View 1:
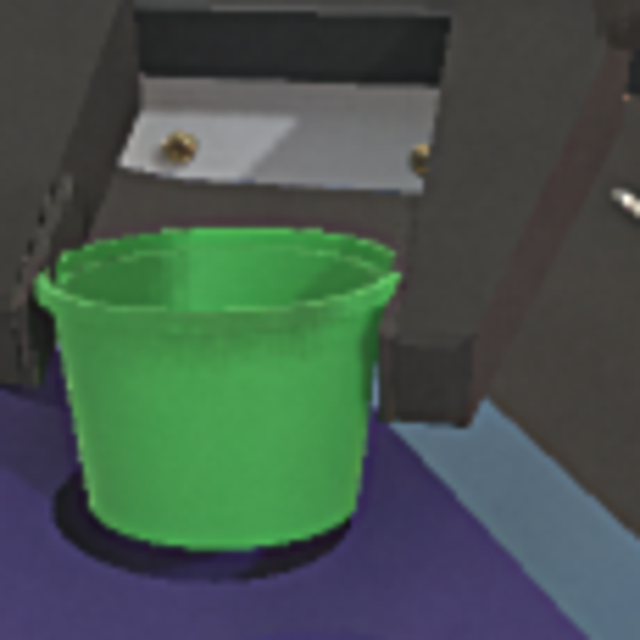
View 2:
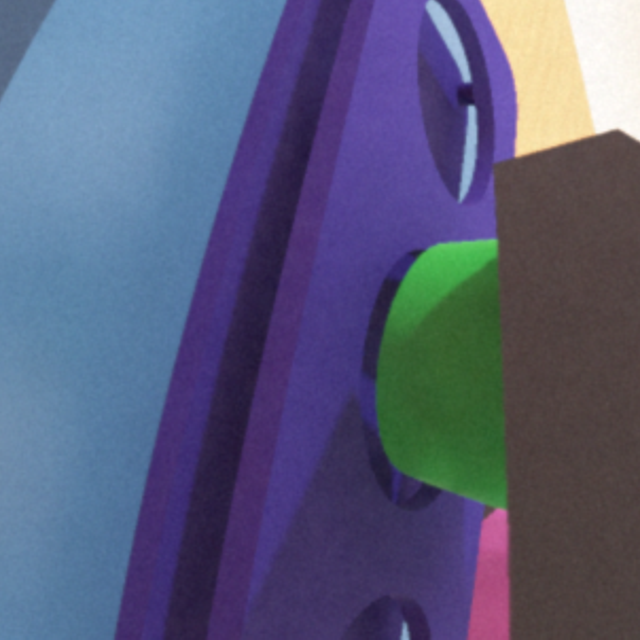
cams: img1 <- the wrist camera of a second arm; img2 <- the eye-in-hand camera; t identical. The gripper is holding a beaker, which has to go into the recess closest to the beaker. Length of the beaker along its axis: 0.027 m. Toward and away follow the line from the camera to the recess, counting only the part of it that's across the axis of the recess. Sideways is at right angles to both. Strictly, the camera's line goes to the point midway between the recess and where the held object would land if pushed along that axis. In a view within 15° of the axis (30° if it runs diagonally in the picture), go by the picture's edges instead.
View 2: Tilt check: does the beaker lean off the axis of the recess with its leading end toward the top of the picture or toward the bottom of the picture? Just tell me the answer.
Up

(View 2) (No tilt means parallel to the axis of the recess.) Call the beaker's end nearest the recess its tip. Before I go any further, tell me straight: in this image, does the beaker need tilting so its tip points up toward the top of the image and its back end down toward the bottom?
No

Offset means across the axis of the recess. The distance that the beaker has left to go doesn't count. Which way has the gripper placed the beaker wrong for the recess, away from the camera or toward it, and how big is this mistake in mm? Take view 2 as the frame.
Toward the camera, 1.3 mm.

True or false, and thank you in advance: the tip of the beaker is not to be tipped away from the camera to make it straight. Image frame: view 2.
True

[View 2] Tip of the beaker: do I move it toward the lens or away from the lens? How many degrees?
Toward the lens, 1.7°

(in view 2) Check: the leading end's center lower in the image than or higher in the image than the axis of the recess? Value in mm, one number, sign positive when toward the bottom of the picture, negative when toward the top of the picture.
-2.5

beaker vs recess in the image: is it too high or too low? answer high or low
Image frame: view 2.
high

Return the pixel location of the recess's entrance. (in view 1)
(199, 507)

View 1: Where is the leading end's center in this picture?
(221, 498)

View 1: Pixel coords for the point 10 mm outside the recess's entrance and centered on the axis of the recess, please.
(200, 428)

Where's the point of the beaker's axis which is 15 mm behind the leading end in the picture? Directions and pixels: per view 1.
(218, 371)

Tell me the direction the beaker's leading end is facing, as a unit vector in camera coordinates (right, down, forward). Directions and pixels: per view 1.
[0.07, 0.95, 0.29]

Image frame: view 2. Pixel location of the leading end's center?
(436, 360)

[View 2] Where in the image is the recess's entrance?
(425, 380)

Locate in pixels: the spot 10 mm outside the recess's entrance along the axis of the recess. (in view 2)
(501, 381)

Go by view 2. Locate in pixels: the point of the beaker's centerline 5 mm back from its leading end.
(474, 366)

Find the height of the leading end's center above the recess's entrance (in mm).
2.1

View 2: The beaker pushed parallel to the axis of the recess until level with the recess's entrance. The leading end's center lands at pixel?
(421, 360)

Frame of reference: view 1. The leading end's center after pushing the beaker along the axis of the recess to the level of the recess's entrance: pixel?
(221, 514)

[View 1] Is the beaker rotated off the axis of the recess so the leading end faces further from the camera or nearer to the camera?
Nearer

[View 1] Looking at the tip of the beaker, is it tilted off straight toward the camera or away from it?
Toward

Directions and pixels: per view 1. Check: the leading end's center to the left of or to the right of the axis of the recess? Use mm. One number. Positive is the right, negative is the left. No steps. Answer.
+2.5
